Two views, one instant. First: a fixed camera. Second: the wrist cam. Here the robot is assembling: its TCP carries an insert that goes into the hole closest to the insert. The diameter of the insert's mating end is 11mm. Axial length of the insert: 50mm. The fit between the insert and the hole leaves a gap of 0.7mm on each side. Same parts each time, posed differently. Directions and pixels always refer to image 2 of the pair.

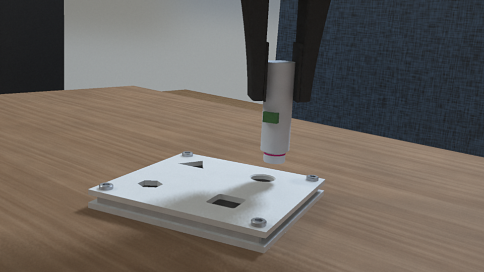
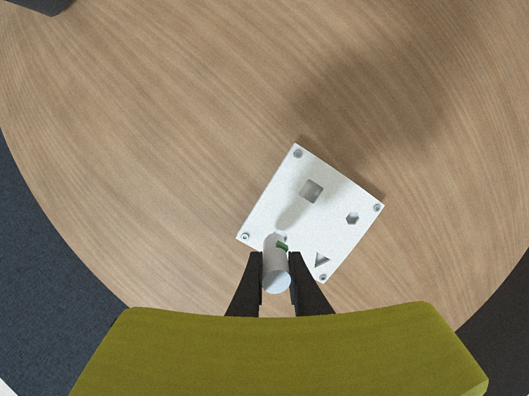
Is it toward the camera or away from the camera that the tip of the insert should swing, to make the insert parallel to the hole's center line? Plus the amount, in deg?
0.0 degrees
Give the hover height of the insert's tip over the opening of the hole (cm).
1.00 cm

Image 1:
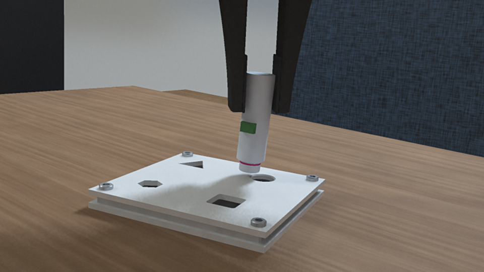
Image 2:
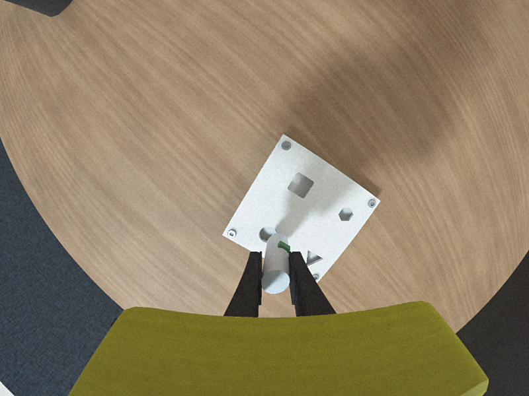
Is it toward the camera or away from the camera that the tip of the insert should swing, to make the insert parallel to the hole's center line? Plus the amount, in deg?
toward, 0.1 degrees
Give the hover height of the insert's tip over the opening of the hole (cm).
0.30 cm

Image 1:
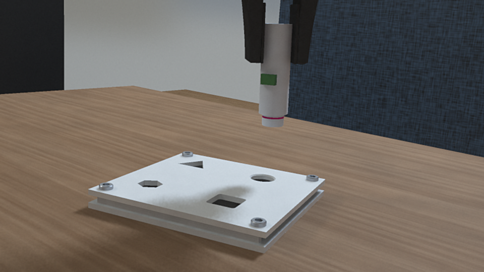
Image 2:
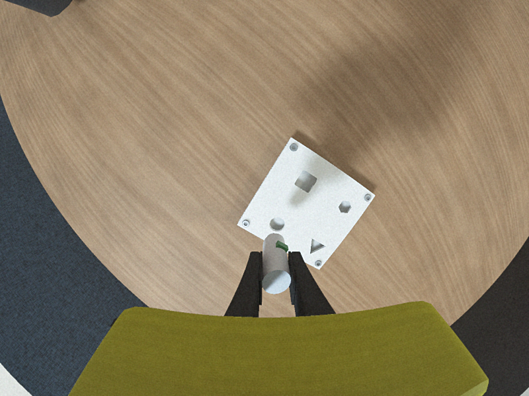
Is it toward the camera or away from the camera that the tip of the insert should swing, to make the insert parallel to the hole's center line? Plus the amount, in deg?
0.0 degrees
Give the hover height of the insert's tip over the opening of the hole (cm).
2.79 cm
